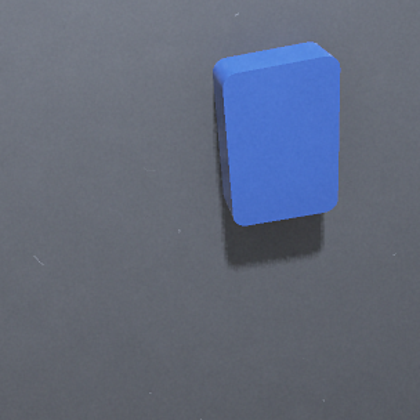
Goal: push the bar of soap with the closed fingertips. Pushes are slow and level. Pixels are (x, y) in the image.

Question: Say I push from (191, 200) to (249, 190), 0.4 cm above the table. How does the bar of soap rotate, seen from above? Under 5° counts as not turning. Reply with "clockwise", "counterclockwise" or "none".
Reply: counterclockwise
